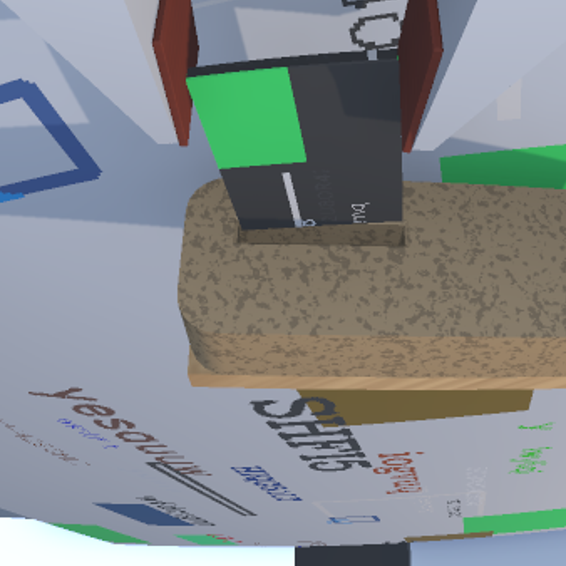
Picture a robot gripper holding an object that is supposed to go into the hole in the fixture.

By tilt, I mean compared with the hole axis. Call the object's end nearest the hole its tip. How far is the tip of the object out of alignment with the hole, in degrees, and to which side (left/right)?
9 degrees, right
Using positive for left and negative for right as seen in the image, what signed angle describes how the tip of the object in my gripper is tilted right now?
-9°
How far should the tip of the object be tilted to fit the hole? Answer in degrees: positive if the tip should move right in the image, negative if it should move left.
-9°
